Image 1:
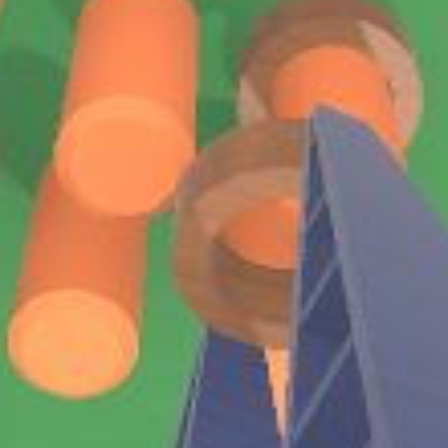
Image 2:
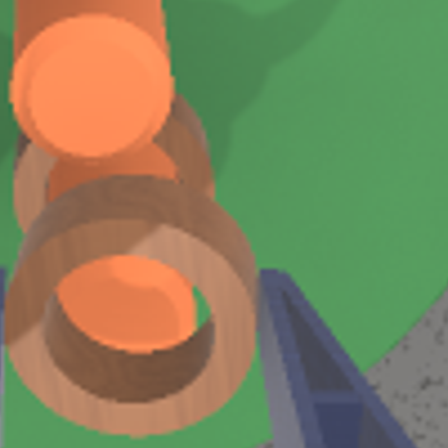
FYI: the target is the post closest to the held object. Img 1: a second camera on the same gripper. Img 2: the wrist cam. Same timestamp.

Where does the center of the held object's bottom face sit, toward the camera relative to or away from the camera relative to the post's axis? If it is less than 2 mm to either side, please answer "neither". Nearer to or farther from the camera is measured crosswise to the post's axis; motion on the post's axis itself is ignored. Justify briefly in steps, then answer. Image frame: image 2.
Image 2: leading end at (136, 281), post at (121, 328)
Image 1: leading end at (286, 209), post at (346, 222)
Let g be the gap along the axis, d the offset away from image 2's camera, and s the offset to the right in image 2
s ≈ 2.0 mm
In image 2 it looks -5.0 mm out along the axis: 0.52 g + 0.85 d - 0.01 s = -5.0
In image 1 it looks -7.1 mm across the axis (right is positive): 0.88 d + 0.47 s = -7.1
Solving: g = 5.4 mm, d = -9.1 mm
Answer: toward
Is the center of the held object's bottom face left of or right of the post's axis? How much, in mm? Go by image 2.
right, 2.0 mm
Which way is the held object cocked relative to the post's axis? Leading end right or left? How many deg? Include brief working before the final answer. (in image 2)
Leading end at (136, 281)
10 mm back along its center line: (128, 328)
If it were straight, that would be at (140, 328)
The difference has a component of 11.1 px left
At about 9.43 px/mm, that's 11.1 / 9.43 = 1.2 mm
Its tail end leans asin(1.2 / 10) = 7° that way, so its leading end points right
Answer: right, 7°
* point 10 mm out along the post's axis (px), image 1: (352, 263)
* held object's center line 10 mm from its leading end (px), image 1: (285, 260)
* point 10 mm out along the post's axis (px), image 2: (124, 374)
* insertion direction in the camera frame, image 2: [0.00, -0.53, 0.85]
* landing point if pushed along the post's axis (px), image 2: (134, 258)
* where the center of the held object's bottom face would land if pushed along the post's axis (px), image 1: (284, 188)
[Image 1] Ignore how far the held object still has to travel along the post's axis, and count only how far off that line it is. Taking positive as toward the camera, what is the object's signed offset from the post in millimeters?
+5.8 mm
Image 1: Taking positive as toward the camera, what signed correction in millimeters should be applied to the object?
-5.8 mm
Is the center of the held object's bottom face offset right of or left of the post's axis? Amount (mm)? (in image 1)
left, 7.3 mm
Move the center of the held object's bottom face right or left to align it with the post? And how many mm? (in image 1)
right, 7.3 mm
